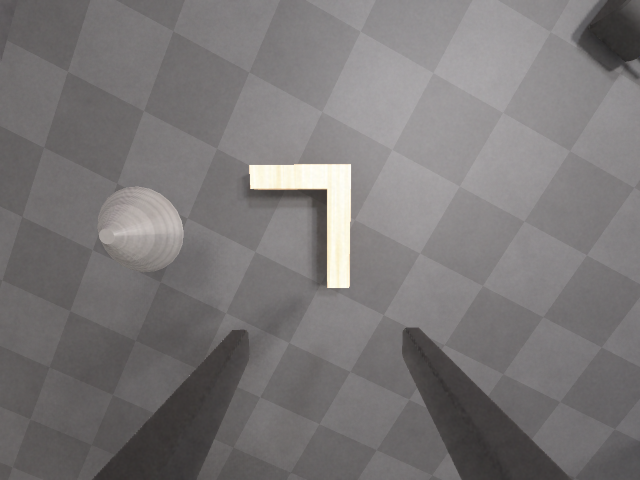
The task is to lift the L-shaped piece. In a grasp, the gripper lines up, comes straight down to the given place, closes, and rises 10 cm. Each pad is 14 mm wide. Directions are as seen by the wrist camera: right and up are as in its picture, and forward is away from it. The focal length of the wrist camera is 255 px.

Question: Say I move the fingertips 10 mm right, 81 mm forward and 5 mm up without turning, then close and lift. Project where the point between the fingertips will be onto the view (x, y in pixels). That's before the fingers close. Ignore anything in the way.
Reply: (337, 289)

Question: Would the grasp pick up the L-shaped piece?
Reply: No.

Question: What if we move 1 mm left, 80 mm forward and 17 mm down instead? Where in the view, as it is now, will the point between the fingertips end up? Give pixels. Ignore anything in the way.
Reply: (322, 320)

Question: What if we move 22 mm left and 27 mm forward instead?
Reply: (279, 320)

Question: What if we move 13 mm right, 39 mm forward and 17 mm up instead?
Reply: (347, 283)

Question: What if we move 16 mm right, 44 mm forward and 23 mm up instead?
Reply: (351, 270)
